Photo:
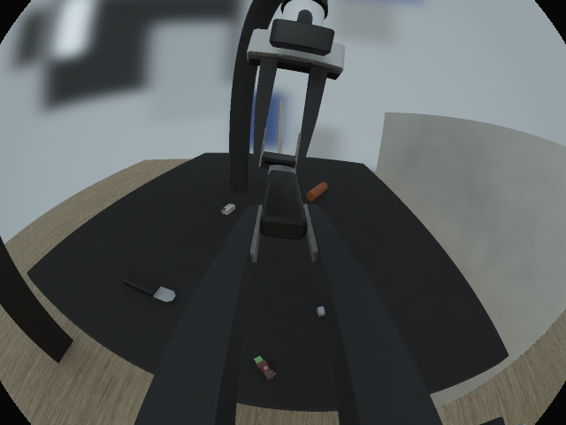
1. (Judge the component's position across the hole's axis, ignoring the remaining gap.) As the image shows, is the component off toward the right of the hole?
Yes
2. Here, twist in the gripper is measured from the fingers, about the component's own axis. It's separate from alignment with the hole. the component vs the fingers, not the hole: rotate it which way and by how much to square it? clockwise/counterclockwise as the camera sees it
counterclockwise, 9°
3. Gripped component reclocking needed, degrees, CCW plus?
+9°
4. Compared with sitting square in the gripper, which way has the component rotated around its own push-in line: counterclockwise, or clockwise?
It has rotated clockwise, by 9 degrees.
